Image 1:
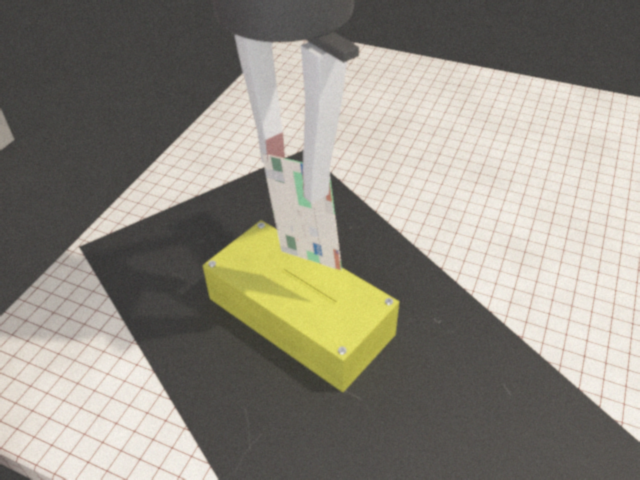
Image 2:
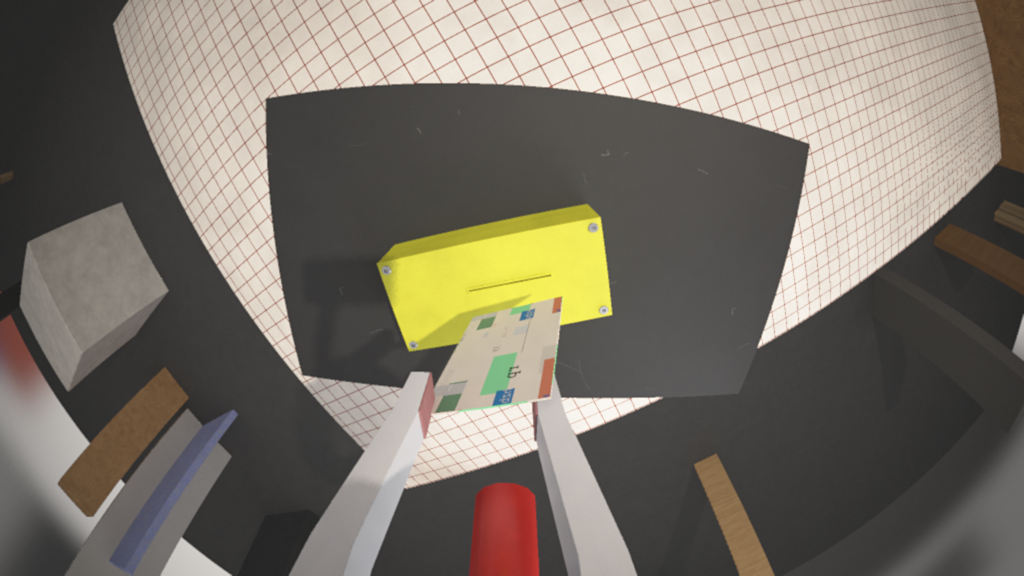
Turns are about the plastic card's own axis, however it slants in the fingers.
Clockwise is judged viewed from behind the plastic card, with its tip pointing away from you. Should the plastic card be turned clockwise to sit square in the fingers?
Yes
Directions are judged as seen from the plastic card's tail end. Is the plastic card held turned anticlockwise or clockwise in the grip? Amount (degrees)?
Anticlockwise, 19.0°
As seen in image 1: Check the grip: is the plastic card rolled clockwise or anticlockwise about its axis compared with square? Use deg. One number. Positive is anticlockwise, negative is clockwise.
19.0
